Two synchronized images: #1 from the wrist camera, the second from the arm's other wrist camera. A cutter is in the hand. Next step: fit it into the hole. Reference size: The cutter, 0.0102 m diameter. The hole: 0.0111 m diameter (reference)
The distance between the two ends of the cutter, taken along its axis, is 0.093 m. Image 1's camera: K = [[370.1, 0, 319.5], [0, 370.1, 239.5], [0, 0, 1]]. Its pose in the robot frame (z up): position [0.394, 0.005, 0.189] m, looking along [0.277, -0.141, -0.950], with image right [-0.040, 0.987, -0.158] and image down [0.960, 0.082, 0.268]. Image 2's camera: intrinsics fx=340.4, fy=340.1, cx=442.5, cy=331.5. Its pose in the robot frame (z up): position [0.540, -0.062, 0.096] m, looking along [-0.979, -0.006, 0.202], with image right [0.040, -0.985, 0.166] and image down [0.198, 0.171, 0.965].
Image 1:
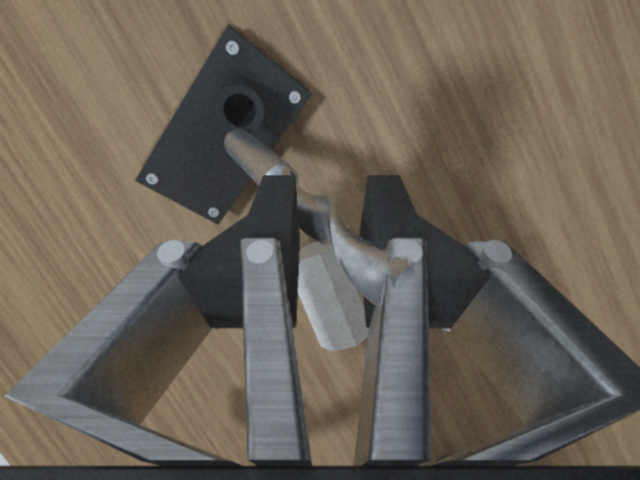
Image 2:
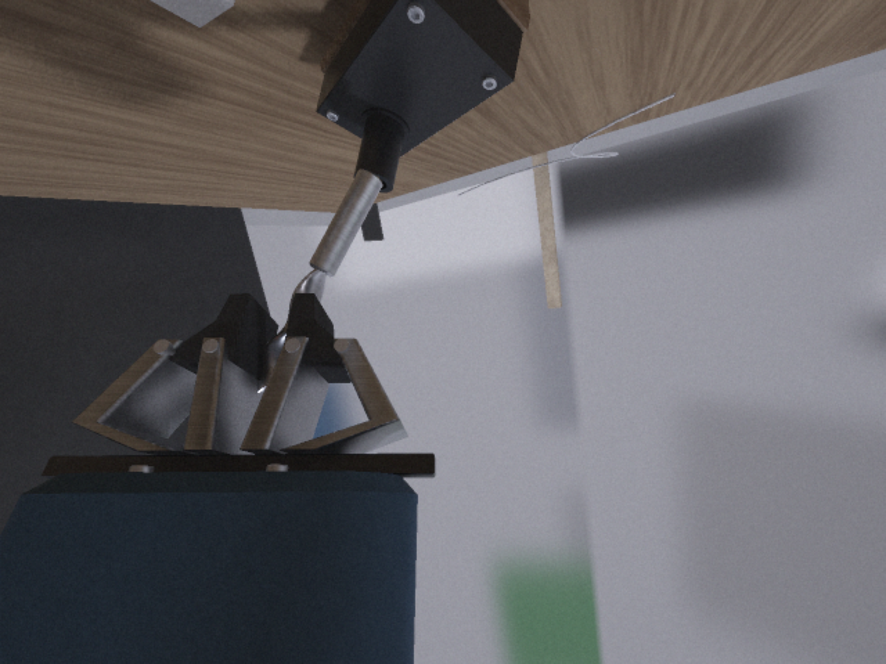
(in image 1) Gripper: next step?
Swing the cutter's tail end 16 degrees to the left, pivoting on its leading end. Move the cutter 1.9 mm to the right and 10.4 mm toward the top of the picture. Then slide it straight in.
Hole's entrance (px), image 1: [239, 110]
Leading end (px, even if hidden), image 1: [237, 142]
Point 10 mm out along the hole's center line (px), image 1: [240, 117]
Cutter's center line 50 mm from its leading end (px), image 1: [294, 194]
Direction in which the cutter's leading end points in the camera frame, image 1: [-0.46, -0.46, 0.76]
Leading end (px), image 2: [371, 176]
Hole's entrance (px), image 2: [373, 182]
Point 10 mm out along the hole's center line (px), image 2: [368, 205]
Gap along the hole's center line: 2.5 mm
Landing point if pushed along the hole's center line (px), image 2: [373, 169]
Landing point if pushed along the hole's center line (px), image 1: [237, 140]
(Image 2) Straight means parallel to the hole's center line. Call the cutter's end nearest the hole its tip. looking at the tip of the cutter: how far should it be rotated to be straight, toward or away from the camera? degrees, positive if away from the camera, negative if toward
+5°
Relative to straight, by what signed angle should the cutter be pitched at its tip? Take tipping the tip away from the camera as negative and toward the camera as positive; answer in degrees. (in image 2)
-5°
